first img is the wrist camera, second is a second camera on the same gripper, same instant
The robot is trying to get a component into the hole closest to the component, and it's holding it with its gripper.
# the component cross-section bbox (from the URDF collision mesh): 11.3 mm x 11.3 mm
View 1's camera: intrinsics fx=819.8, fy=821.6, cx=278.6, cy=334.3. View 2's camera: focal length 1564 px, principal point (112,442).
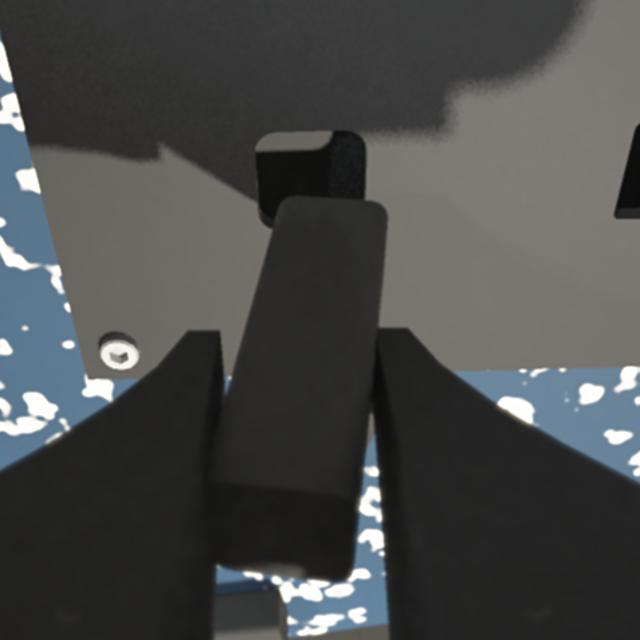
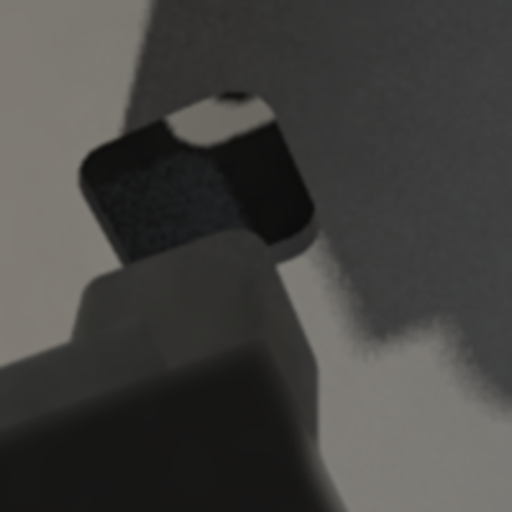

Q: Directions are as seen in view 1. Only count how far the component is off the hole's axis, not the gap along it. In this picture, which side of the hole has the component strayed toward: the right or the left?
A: It has strayed toward the right.
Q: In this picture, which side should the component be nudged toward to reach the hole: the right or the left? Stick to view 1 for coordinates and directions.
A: It should be nudged toward the left.
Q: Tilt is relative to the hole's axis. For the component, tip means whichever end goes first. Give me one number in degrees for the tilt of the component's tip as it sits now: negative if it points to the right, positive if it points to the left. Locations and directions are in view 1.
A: -9°
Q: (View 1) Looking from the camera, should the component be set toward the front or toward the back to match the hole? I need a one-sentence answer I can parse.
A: It should be set toward the front.
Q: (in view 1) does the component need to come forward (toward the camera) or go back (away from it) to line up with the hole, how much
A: forward, 1.6 mm
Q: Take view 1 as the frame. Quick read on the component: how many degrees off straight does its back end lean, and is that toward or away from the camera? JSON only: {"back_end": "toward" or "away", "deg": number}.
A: {"back_end": "away", "deg": 3}
